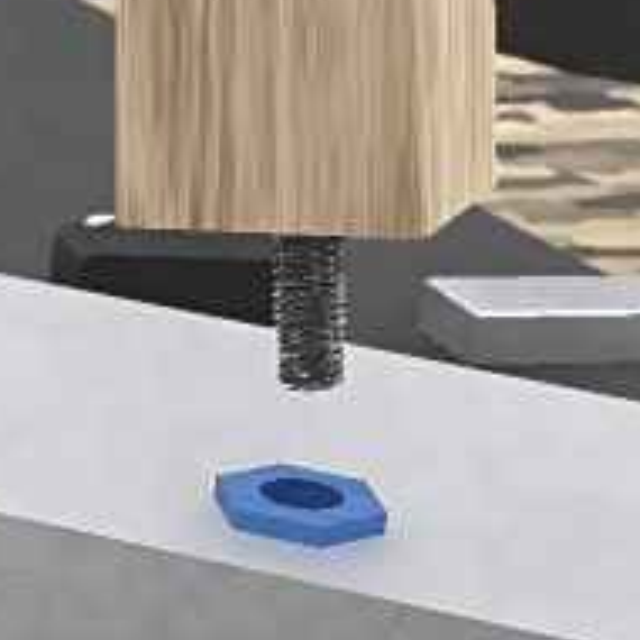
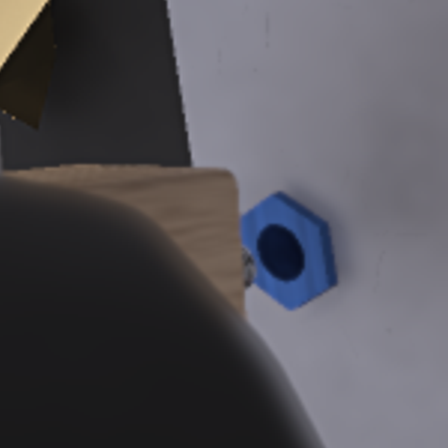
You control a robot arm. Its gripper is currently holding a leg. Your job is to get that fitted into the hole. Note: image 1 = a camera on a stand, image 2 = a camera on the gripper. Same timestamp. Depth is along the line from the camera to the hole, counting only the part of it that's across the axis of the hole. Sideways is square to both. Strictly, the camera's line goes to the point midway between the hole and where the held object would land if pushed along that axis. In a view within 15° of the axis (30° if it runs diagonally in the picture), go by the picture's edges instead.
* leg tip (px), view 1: (310, 384)
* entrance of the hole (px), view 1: (301, 493)
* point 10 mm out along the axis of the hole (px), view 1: (316, 382)
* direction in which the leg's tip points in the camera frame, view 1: [0.03, 0.96, 0.26]
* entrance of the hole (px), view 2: (280, 252)
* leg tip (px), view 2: (237, 266)
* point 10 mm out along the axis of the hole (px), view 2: (228, 273)
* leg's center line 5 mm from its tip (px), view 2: (211, 271)
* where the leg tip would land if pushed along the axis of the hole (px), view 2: (286, 247)
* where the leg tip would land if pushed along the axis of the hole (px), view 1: (296, 488)
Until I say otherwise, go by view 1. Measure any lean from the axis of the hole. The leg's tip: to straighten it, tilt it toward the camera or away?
Away, by 4°.
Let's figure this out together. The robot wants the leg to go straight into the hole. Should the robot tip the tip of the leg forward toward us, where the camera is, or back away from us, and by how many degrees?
Back away from us, 4 degrees.
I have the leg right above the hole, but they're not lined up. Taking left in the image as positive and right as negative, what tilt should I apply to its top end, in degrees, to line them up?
-8°
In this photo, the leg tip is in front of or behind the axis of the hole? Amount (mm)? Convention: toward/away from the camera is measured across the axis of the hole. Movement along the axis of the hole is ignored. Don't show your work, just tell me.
behind, 1.2 mm
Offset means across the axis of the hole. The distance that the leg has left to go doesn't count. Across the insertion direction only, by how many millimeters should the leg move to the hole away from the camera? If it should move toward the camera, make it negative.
-1.2 mm
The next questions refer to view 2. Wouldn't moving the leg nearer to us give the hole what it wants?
No
